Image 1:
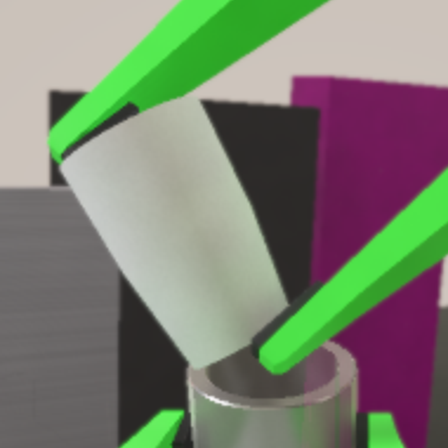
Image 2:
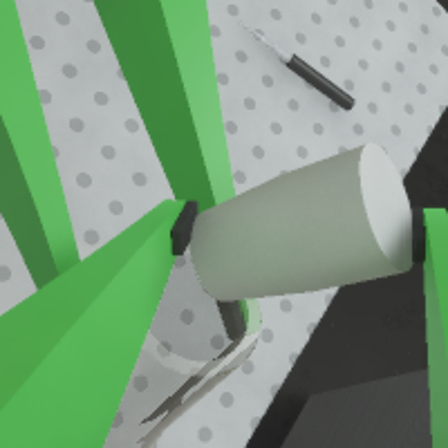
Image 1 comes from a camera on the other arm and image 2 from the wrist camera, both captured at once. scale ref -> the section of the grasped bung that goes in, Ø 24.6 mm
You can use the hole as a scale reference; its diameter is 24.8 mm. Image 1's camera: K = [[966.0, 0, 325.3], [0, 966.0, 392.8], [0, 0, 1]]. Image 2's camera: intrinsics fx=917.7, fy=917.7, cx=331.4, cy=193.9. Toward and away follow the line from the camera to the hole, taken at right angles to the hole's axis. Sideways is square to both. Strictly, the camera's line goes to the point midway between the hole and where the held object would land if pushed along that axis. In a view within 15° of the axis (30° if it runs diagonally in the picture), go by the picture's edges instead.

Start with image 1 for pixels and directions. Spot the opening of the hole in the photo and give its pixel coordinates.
[272, 366]
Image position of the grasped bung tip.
[243, 342]
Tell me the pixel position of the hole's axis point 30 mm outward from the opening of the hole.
[266, 209]
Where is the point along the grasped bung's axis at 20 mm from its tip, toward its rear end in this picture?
[187, 239]
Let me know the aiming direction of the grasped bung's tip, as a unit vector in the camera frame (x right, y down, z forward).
[0.47, 0.87, 0.16]
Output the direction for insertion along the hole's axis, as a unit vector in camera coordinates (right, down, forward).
[0.01, 0.88, 0.48]
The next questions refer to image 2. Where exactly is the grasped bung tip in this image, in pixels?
[215, 256]
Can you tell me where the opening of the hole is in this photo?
[195, 306]
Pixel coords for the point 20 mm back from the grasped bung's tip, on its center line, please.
[299, 232]
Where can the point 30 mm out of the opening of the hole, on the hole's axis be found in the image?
[259, 240]
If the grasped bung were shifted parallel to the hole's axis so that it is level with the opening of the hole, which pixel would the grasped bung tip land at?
[200, 273]
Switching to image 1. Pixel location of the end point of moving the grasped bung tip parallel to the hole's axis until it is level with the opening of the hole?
[245, 384]
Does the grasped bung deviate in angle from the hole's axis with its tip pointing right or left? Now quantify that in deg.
26 degrees right
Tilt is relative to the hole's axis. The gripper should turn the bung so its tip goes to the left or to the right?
So the tip goes to the left.
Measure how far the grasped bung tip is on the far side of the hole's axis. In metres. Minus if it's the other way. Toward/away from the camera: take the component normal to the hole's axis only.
-0.006
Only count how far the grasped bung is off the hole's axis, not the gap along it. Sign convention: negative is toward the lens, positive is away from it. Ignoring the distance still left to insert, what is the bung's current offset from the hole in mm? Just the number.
-6
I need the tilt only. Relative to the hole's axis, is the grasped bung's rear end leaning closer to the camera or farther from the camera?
farther
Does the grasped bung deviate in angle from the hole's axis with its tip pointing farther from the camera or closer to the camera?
closer
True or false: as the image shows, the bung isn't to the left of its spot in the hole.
False
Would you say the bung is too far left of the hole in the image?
Yes
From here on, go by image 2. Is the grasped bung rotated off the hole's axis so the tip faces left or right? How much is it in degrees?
27 degrees left
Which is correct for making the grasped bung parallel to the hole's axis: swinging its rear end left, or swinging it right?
left
